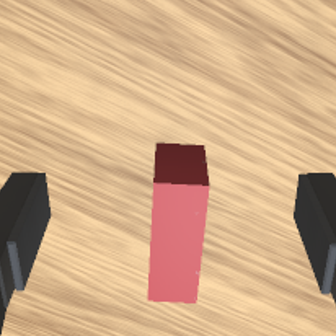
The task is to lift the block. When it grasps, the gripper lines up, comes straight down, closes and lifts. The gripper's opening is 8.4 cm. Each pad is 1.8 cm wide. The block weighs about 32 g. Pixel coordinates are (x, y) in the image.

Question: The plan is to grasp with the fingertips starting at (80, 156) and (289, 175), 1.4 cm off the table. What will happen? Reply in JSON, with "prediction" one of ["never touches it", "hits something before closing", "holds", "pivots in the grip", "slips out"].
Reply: {"prediction": "holds"}
